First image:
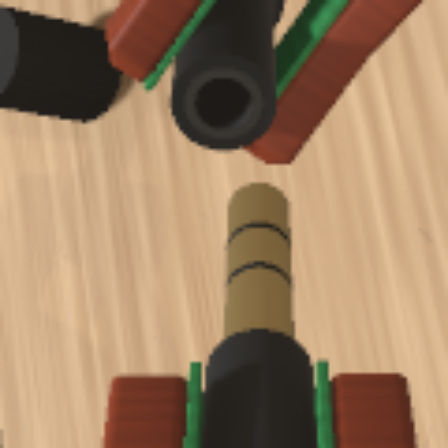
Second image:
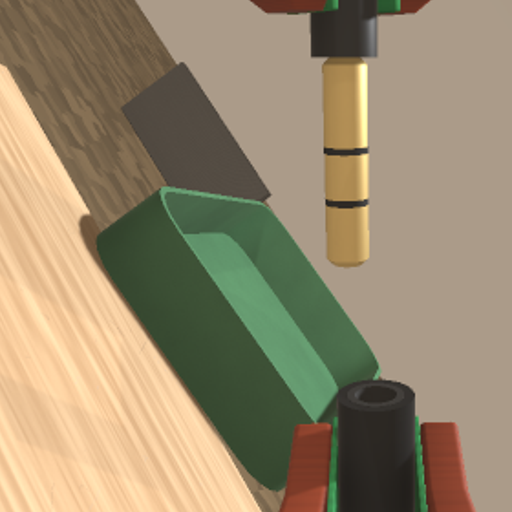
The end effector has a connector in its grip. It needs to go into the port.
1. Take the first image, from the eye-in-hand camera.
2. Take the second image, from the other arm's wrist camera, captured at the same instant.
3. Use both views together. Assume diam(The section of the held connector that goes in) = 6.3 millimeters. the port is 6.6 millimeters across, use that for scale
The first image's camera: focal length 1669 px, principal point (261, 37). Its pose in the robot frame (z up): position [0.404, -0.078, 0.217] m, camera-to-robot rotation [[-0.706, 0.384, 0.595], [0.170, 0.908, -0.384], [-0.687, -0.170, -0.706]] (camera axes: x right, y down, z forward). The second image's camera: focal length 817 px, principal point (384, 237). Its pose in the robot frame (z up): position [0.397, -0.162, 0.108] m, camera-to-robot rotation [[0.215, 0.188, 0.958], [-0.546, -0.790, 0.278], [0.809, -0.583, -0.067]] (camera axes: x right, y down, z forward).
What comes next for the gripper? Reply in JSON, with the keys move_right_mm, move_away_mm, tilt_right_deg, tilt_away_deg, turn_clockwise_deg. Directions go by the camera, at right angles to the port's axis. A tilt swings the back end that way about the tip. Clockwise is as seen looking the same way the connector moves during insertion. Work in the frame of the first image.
{"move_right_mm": -3.9, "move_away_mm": -1.2, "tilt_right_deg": 0, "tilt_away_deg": 0, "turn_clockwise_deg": 0}
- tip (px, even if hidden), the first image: (258, 205)
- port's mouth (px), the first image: (223, 103)
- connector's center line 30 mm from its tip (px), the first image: (259, 374)
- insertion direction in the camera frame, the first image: [-0.01, -0.40, 0.92]
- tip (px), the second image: (347, 263)
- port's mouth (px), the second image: (375, 394)
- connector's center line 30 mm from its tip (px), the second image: (344, 57)
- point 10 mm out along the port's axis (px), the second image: (375, 334)
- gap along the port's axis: 21.6 mm
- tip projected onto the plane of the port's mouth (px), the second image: (350, 398)
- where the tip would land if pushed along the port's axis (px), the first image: (257, 113)
